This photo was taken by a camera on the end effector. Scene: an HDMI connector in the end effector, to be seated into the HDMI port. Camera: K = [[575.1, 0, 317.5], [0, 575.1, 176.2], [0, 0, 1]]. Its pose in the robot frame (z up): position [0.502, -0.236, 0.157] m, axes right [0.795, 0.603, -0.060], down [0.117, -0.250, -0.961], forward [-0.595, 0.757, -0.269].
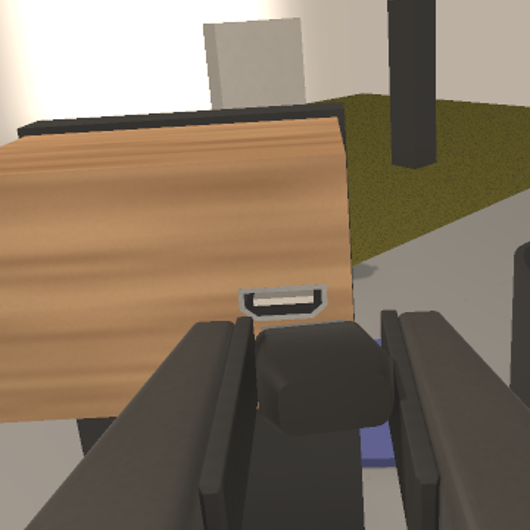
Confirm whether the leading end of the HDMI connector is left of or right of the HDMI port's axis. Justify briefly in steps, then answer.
Leading end at (303, 336), HDMI port at (283, 303)
Gap along the axis ≈ 11.2 mm
Pushed straight in, it lands at (304, 303)
Its miss has a component of 21.6 px right
Scale that way ≈ 5.42 px/mm
Offset = 21.6 / 5.42 = 4.0 mm
Answer: right
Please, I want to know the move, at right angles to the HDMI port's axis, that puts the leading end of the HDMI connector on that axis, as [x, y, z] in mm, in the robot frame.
[-3.1, -2.4, 0.4]
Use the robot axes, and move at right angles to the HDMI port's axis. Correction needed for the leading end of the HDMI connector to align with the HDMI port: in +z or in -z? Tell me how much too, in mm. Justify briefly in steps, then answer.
Move right ≈ -4.0 mm, along [0.79, 0.60, -0.13]
Move away from the camera ≈ 0.1 mm, along [-0.11, -0.08, -0.99]
z: -4.0 × -0.13 + 0.1 × -0.99 = 0.4 mm
Answer: +z, 0.4 mm
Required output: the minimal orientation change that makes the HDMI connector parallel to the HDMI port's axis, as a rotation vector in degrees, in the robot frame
[14, 11, -8]
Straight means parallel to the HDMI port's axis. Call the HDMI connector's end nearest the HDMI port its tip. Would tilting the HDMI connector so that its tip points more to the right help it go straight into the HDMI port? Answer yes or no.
yes
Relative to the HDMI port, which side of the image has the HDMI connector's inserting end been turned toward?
Left
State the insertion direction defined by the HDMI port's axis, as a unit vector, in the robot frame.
[-0.61, 0.79, 0.00]
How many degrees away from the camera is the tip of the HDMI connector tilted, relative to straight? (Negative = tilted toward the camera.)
19°
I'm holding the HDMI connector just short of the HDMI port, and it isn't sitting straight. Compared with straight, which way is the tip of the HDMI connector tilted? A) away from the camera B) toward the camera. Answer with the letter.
A
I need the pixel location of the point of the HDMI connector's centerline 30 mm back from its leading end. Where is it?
(330, 394)
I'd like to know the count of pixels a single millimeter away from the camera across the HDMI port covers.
4.9
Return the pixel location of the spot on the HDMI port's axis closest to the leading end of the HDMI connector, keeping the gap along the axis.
(279, 335)
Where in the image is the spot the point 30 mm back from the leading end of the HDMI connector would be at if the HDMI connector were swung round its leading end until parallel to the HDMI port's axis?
(299, 475)
